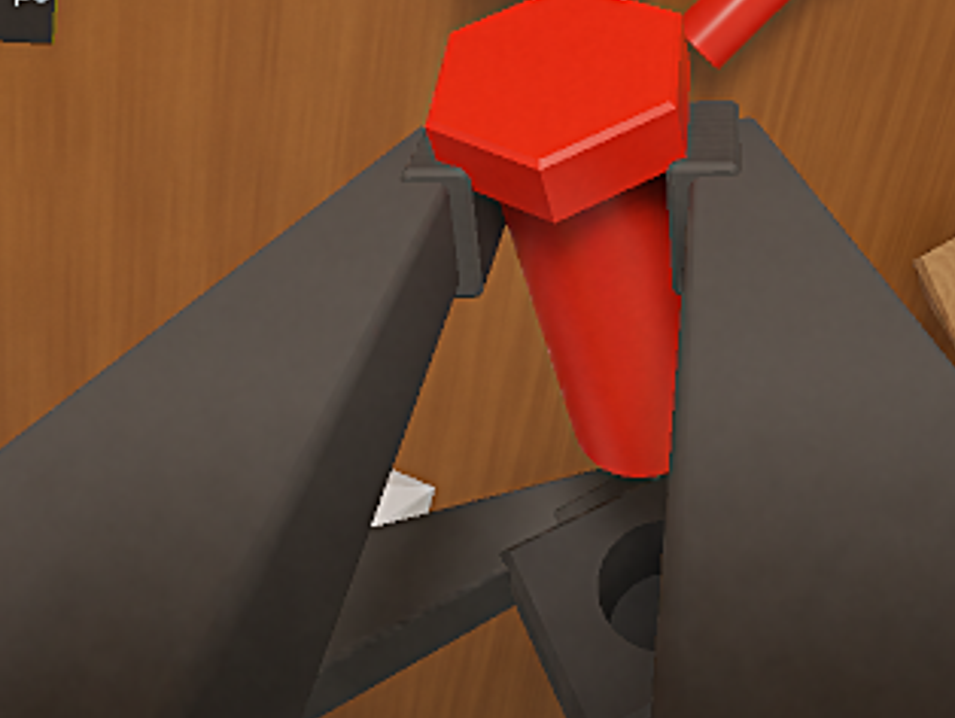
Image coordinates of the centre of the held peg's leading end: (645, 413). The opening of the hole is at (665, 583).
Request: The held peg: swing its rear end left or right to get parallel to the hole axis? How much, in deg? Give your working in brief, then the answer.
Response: Tip at (645, 413)
30 mm back along its center line: (595, 219)
If it were straight, that would be at (621, 227)
The difference has a component of 24.7 px left
At about 10.99 px/mm, that's 24.7 / 10.99 = 2.2 mm
Its rear end leans asin(2.2 / 30) = 4° that way, so its tip points right
Answer: Right, 4°
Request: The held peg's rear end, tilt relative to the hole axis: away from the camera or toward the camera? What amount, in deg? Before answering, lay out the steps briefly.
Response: Tip at (645, 413)
30 mm back along its center line: (595, 219)
If it were straight, that would be at (621, 227)
The difference has a component of 12.2 px away from the camera
At about 8.3 px/mm, that's 12.2 / 8.3 = 1.5 mm
Its rear end leans asin(1.5 / 30) = 3° that way, so its tip points toward the camera
Answer: Away, 3°
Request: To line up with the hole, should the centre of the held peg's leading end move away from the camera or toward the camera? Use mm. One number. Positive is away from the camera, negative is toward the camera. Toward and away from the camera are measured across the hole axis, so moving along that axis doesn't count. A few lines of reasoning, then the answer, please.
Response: Tip at (645, 413), hole at (665, 583)
Gap along the axis ≈ 29.0 mm
Pushed straight in, it lands at (662, 546)
Its miss has a component of 37.7 px away from the camera
Scale that way ≈ 7.89 px/mm
Offset = 37.7 / 7.89 = 4.8 mm
Answer: -4.8
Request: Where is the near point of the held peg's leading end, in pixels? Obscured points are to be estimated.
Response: (653, 476)
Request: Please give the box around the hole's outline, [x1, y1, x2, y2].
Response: [597, 520, 734, 651]
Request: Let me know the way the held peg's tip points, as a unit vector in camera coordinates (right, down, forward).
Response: [0.18, 0.74, 0.65]
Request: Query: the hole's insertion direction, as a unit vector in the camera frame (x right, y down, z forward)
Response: [0.10, 0.72, 0.68]
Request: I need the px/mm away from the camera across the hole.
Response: 8.1
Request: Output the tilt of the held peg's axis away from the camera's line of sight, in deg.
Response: 36°
